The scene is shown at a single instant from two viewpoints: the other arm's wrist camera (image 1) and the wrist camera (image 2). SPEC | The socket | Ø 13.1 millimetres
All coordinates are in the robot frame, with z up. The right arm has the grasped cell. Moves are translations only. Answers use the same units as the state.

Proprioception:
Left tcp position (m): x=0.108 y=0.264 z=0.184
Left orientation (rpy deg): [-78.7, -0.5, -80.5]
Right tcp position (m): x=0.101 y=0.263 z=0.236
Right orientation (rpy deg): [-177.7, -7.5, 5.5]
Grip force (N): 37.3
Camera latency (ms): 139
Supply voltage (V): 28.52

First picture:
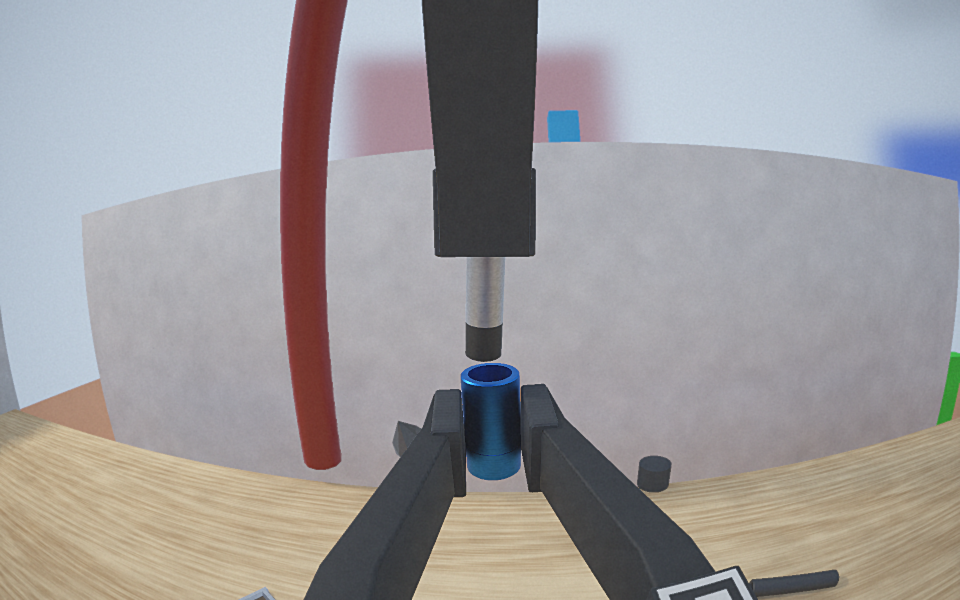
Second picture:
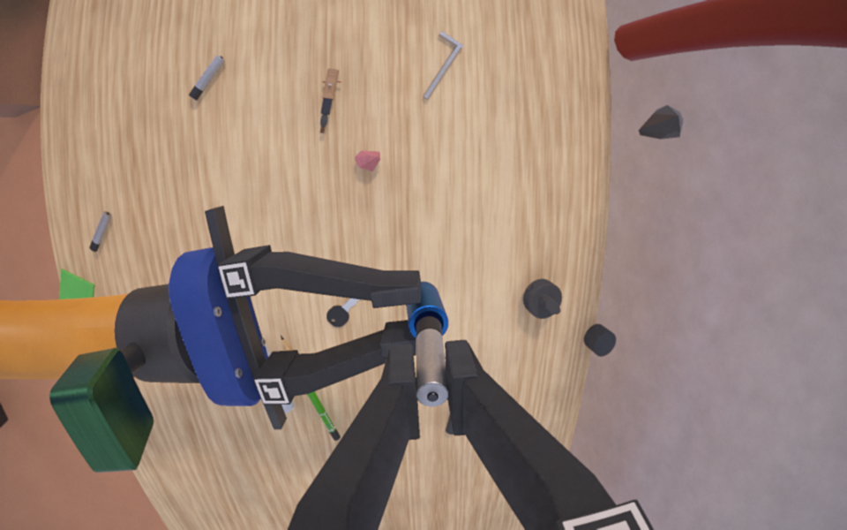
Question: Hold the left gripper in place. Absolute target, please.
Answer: x=0.108 y=0.264 z=0.184
